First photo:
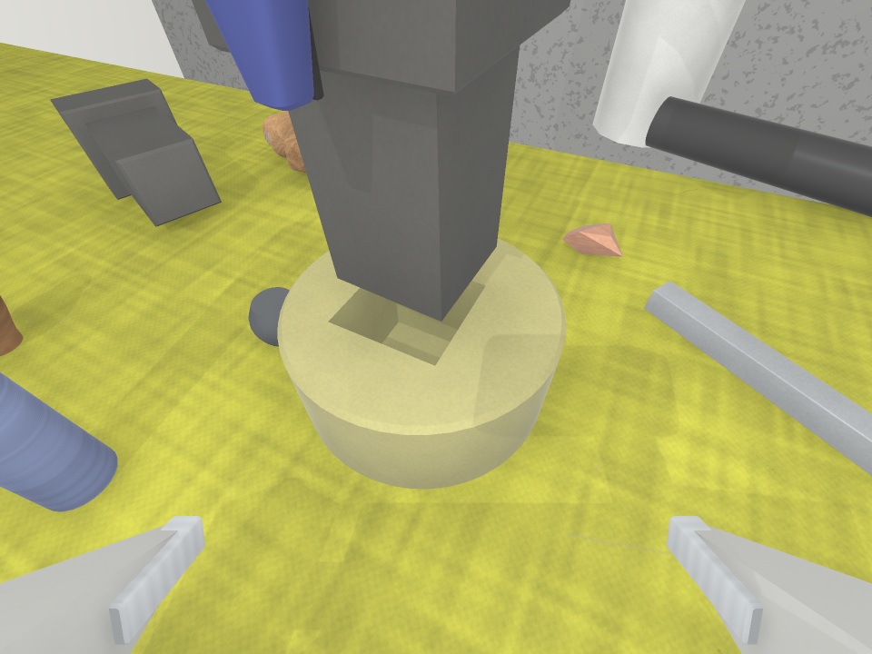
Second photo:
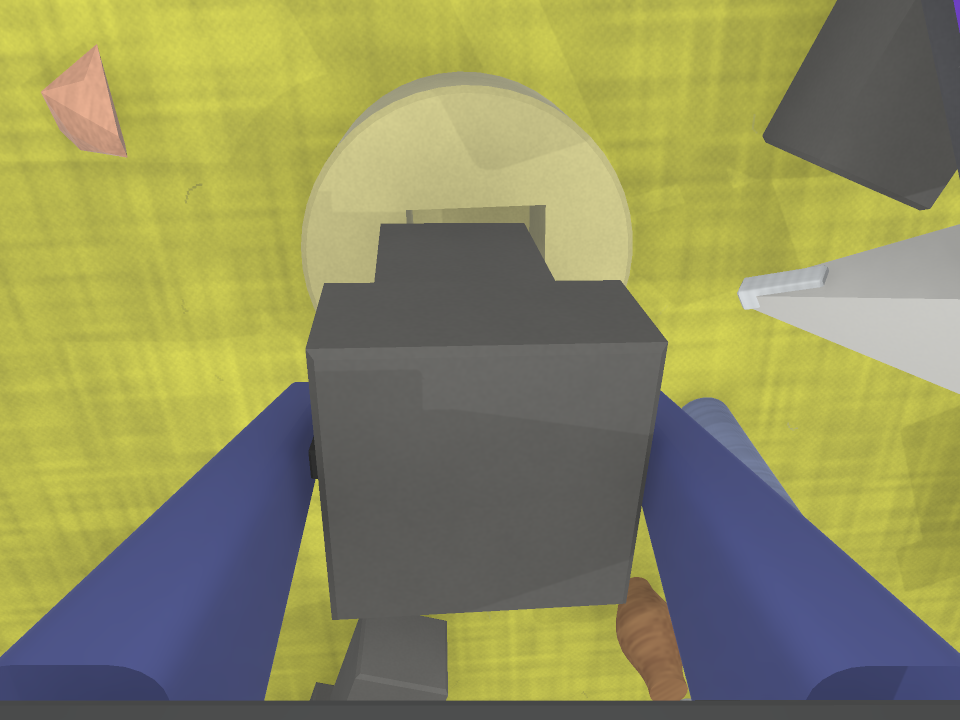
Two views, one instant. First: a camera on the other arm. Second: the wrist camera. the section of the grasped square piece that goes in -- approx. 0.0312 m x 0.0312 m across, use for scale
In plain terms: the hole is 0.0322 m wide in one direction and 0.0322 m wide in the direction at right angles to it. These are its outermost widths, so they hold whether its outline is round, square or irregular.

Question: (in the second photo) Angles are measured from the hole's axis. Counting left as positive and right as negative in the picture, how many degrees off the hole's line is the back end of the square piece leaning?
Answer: -2°
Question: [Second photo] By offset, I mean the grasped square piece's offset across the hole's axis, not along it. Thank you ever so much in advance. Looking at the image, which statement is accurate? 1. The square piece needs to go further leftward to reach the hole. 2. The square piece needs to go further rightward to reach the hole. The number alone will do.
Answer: 2
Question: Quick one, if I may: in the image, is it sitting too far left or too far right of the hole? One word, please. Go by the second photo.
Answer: left
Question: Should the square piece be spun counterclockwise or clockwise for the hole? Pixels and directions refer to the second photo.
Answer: Counterclockwise
